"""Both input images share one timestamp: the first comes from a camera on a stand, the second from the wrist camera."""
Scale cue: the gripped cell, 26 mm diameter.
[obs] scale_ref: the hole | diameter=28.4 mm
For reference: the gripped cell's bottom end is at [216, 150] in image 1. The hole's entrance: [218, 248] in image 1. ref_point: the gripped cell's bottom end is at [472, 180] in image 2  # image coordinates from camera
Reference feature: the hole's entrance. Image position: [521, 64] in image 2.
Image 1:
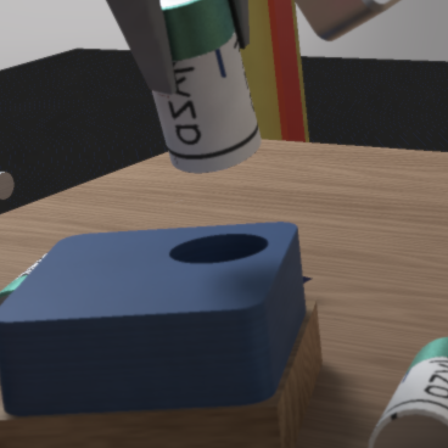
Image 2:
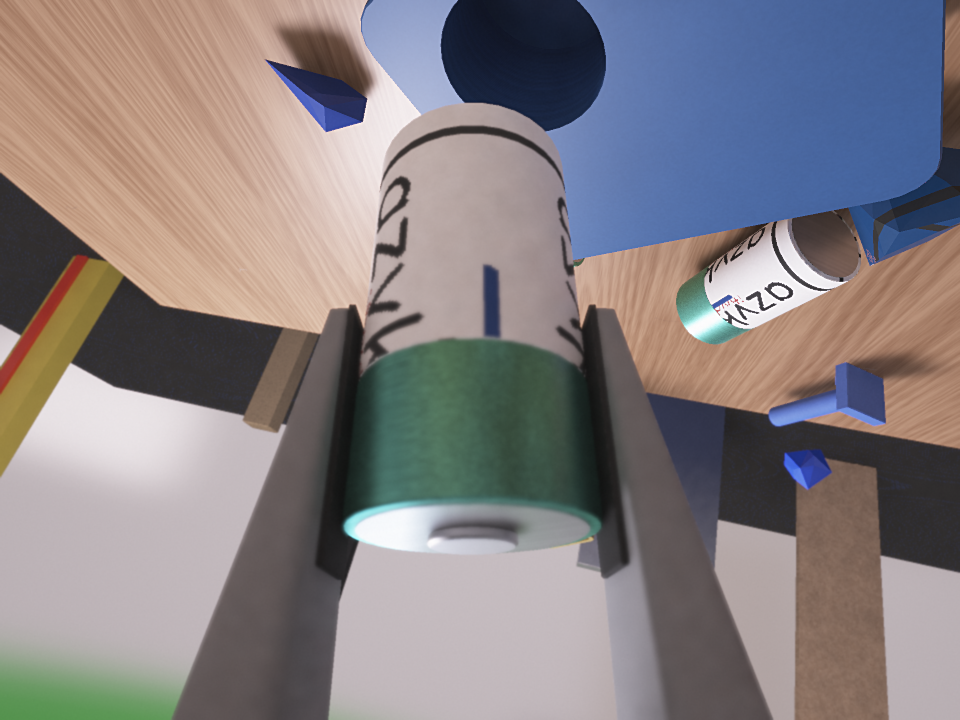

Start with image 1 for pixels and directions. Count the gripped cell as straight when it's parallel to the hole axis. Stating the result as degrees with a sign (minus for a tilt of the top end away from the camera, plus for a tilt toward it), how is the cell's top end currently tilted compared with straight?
+13°
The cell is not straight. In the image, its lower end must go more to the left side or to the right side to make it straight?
left
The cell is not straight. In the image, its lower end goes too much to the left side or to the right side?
right
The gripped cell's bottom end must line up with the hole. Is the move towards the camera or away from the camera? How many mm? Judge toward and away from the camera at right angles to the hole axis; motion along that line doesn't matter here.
Away, 0.6 mm
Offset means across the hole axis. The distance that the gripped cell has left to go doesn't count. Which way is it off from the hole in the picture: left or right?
Right
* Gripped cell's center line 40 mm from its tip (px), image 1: [183, 22]
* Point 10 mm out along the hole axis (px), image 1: [215, 214]
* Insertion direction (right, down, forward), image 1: [0.10, 0.98, 0.19]
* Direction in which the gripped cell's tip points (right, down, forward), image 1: [0.20, 0.89, 0.42]
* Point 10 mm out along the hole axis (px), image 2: [508, 105]
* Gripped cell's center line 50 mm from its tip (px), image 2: [473, 533]
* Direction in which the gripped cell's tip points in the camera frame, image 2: [-0.01, -0.87, 0.49]
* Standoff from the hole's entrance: 28.4 mm
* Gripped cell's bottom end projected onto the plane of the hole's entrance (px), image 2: [514, 52]
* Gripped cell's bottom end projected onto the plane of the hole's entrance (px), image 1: [227, 247]
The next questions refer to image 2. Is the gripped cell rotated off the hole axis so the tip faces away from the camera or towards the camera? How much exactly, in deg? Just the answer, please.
Away, 8 degrees
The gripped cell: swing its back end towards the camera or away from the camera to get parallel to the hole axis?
Away
